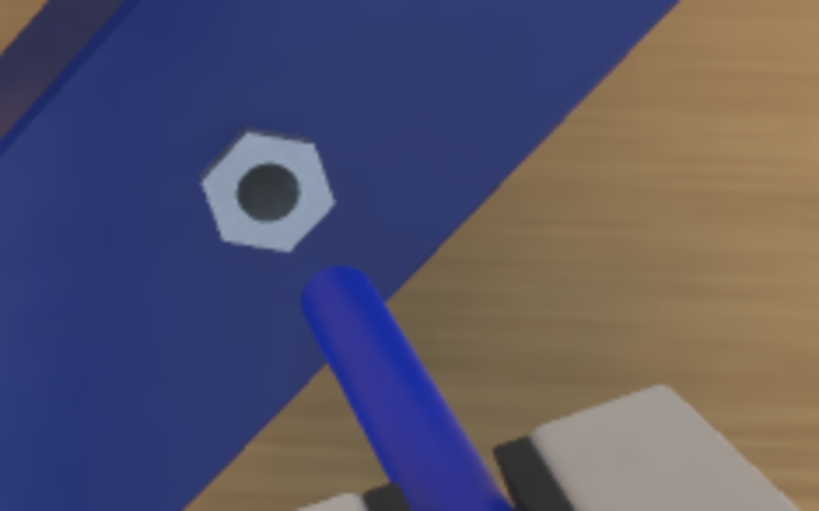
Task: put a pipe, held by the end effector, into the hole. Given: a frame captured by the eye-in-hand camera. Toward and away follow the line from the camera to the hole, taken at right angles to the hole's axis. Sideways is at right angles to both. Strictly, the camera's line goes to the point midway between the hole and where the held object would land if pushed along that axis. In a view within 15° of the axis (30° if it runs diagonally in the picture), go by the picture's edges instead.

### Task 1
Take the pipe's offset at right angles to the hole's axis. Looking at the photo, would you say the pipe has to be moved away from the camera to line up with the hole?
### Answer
Yes
